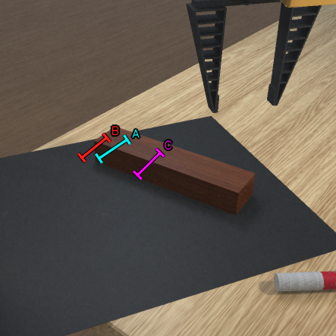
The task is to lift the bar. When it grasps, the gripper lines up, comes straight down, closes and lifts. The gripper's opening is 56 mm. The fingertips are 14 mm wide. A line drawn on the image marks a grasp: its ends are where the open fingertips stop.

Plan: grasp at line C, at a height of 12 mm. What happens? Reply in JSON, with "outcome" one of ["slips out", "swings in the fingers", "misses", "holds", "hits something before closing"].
{"outcome": "holds"}
